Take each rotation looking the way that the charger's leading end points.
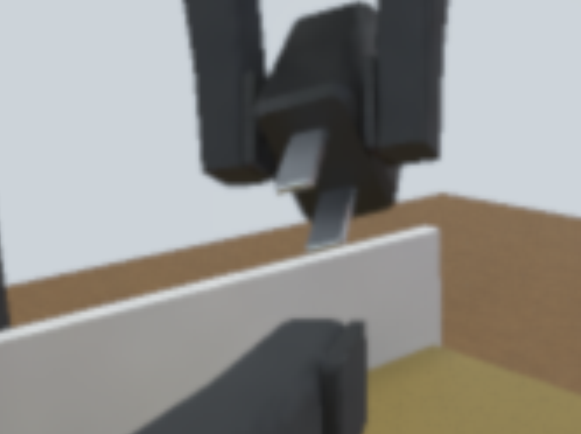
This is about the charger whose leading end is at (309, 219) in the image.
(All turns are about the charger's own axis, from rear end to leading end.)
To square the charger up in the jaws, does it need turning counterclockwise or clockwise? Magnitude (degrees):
5.2° counterclockwise

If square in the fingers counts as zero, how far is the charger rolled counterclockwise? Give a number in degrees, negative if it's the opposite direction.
-5.2
